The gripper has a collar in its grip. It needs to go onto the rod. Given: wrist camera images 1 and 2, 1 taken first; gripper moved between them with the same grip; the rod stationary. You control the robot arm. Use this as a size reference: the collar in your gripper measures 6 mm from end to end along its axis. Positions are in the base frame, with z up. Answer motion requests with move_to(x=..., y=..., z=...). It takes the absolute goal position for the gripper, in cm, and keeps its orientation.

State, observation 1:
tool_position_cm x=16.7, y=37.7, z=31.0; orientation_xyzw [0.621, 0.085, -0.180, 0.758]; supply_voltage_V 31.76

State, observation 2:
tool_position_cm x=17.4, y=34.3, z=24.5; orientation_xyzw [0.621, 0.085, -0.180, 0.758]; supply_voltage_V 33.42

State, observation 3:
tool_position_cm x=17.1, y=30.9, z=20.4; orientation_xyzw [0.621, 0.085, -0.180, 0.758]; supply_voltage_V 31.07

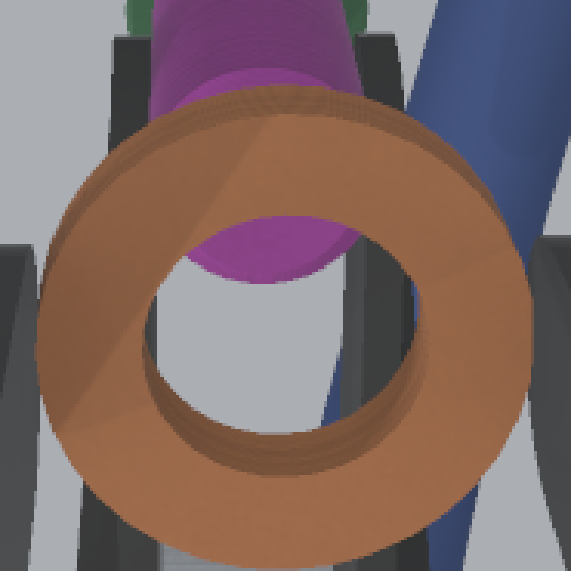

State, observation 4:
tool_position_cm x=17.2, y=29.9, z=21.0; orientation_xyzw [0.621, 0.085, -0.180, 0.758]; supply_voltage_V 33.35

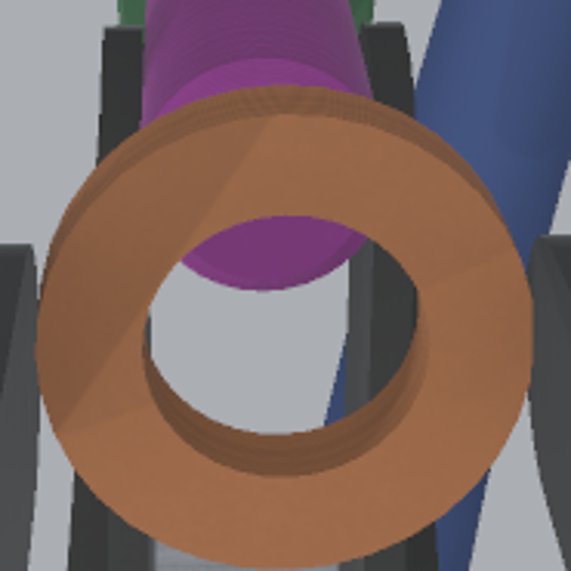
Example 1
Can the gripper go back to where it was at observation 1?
move_to(x=16.7, y=37.7, z=31.0)
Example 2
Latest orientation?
[0.621, 0.085, -0.180, 0.758]
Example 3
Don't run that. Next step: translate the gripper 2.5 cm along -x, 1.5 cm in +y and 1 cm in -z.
move_to(x=14.7, y=31.4, z=20.0)
